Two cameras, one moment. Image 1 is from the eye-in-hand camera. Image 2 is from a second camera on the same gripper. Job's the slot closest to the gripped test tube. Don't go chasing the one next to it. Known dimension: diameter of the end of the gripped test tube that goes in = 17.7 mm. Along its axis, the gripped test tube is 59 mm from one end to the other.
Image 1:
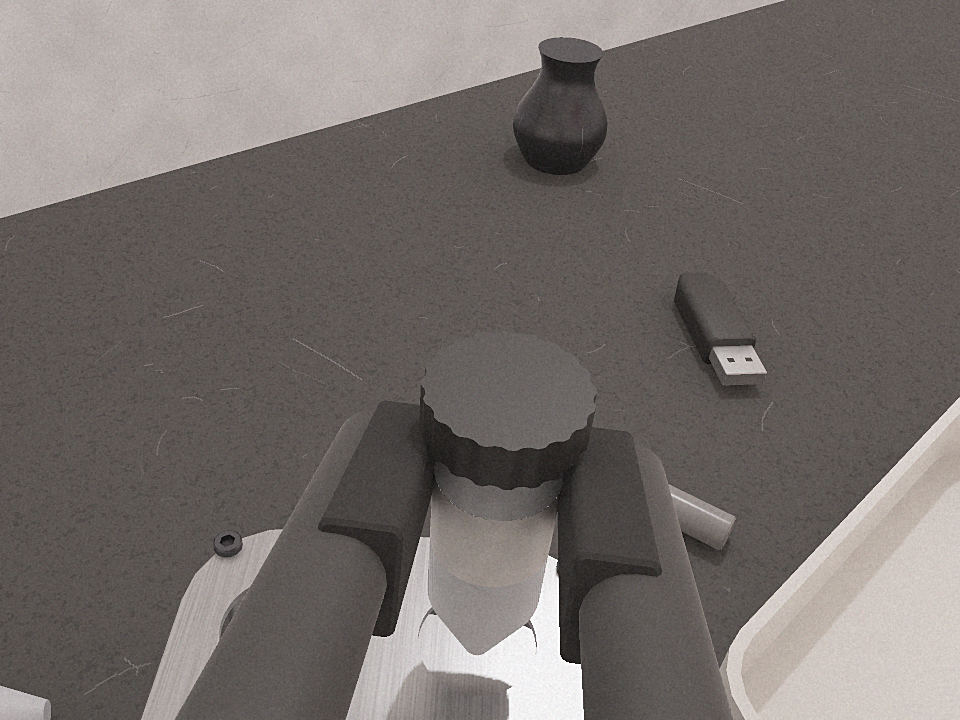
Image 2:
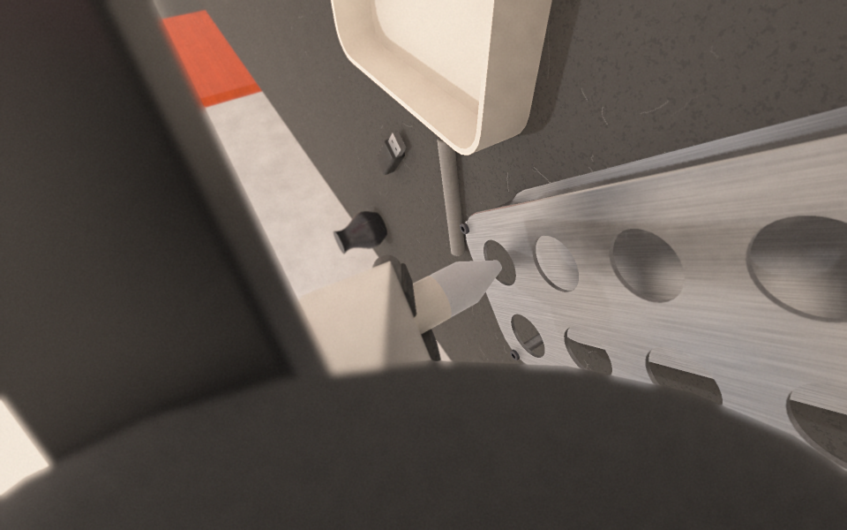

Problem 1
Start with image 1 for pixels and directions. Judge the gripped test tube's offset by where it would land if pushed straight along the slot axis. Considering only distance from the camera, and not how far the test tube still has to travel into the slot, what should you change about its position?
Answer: Move it farther from the camera
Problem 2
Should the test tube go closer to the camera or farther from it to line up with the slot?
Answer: Farther
